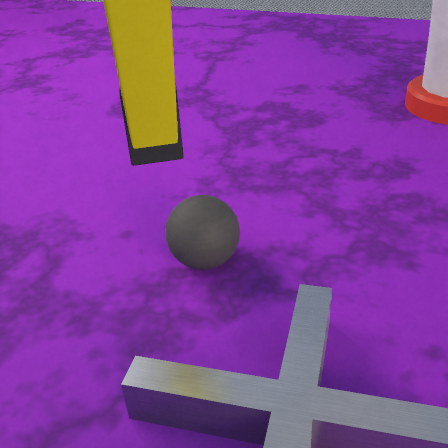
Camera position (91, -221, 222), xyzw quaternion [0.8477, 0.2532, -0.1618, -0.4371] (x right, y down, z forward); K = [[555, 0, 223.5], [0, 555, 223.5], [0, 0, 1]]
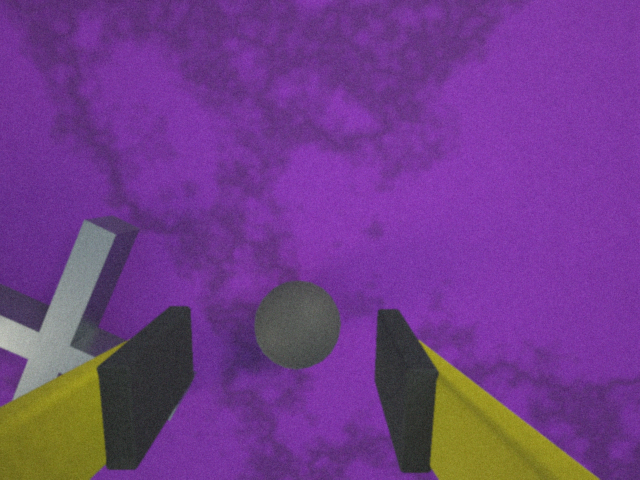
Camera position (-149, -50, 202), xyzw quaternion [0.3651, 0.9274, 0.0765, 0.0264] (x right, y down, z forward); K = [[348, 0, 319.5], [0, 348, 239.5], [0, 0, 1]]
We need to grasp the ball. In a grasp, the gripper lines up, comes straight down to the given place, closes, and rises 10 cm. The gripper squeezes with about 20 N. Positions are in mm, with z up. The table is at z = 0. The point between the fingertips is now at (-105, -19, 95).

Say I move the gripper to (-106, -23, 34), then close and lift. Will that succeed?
No.

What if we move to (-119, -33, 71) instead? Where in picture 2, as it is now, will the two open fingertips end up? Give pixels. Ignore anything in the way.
(213, 267) and (369, 270)

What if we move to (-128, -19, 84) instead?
(247, 288) and (416, 291)

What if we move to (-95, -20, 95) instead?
(171, 362) and (352, 365)
